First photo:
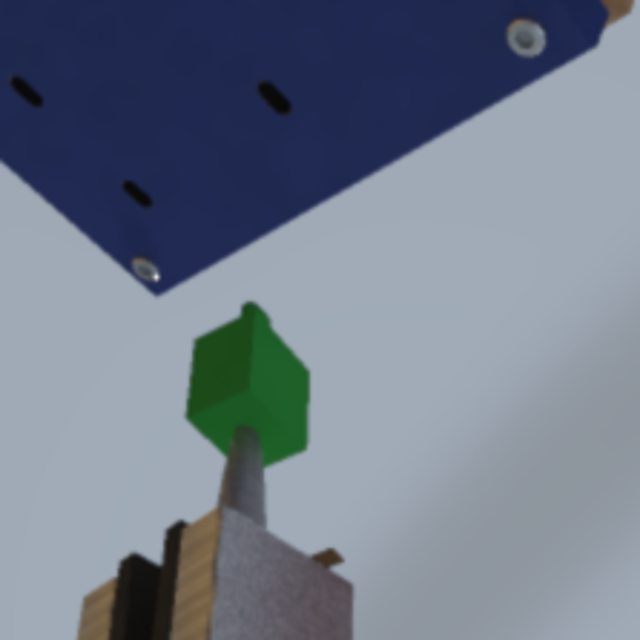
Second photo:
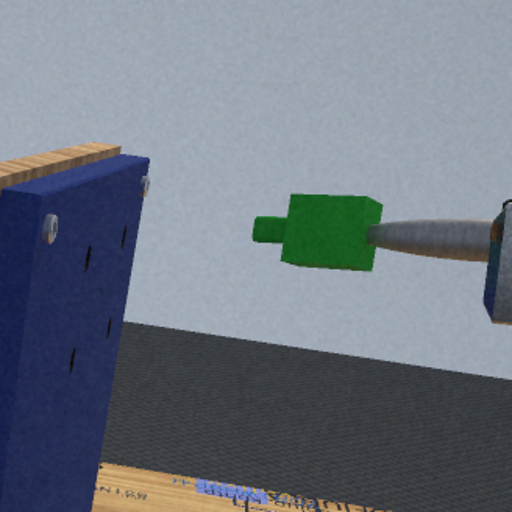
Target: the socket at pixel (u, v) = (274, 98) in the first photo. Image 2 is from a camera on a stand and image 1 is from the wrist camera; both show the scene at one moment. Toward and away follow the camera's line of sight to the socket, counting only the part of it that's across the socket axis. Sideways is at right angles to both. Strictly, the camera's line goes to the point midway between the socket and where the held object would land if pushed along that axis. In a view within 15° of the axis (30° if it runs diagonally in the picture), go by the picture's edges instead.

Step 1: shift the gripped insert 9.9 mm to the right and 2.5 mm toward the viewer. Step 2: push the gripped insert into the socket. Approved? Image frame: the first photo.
Not yet. That move goes the wrong way. Tilt the gripped insert's rear end 14° to the left and 15° away from the viewer, pivoting on its tip. Turn it 12° anticlockwise, as seen from its rear end. Shift the gripped insert 9.9 mm to the left and 2.5 mm toward the viewer. Then guide it straight in.
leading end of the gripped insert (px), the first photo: [256, 314]
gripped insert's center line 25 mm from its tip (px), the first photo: [244, 473]
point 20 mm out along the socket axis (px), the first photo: [213, 208]
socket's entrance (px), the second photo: [87, 259]
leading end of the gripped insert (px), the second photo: [255, 229]
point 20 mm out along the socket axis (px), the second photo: [197, 278]
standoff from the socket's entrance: 28.3 mm
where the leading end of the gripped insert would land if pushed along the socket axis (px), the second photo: [95, 203]
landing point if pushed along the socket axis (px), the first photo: [335, 154]

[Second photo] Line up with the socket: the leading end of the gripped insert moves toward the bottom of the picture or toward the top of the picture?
down

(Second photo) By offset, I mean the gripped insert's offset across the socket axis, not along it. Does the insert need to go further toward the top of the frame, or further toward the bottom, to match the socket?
Further toward the bottom
